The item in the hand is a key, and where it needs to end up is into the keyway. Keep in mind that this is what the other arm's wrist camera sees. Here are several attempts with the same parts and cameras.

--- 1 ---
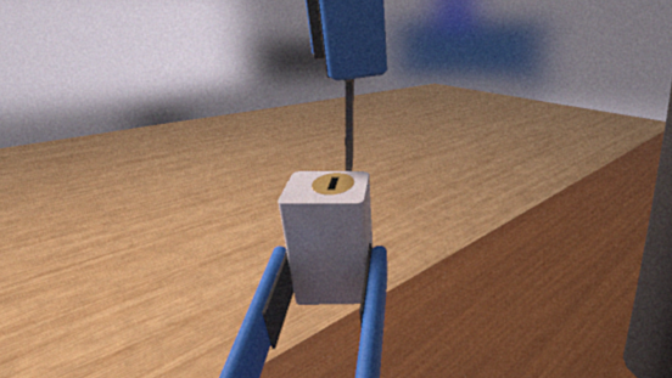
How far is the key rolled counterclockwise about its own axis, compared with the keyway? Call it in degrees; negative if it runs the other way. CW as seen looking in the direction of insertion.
3
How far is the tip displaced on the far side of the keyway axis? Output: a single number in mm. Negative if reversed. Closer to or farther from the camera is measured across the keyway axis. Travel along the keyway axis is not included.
7.7
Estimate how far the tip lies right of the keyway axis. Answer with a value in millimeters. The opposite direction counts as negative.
5.7
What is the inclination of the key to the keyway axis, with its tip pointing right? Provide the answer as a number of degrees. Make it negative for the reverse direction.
-4
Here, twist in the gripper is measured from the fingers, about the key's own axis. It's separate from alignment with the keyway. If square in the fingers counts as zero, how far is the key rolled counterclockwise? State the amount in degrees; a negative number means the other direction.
-19

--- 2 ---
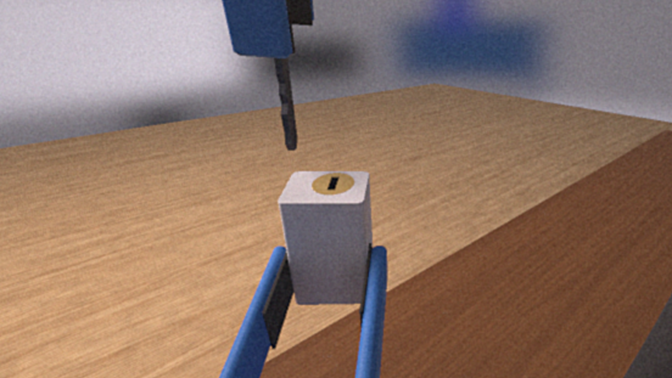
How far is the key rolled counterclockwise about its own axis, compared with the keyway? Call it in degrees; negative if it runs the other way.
0
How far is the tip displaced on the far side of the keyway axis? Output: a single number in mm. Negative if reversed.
14.5
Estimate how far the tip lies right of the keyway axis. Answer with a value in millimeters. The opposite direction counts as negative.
-12.0
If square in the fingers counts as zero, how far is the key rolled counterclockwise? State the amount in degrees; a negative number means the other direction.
1

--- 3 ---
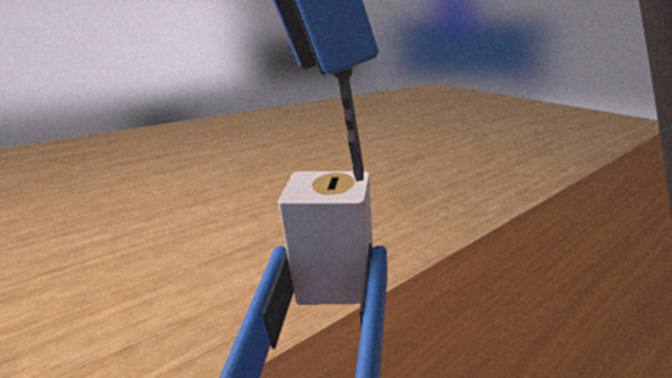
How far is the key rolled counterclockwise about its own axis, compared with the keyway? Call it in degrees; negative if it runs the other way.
0
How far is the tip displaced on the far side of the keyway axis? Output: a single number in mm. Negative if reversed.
-6.8
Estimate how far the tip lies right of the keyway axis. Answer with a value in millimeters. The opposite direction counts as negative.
8.6
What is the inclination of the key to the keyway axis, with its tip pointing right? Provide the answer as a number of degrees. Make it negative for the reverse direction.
5
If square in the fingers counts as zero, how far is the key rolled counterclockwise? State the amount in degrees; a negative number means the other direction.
-29

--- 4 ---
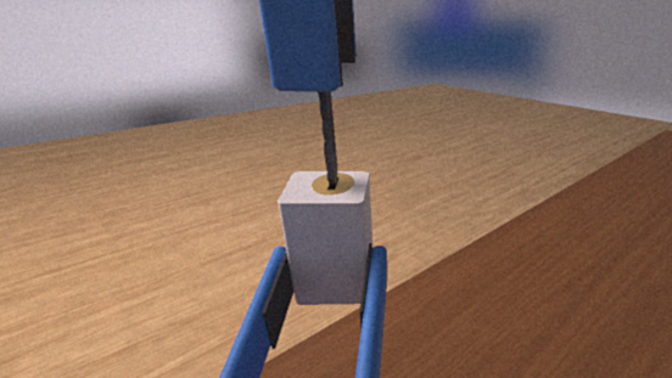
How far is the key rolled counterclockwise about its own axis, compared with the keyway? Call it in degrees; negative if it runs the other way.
0
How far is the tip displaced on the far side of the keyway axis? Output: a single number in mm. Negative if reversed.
0.0
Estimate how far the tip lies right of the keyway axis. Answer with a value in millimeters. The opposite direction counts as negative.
0.0
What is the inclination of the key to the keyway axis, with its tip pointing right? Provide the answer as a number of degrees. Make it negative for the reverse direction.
0
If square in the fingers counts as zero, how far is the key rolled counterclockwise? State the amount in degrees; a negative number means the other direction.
0
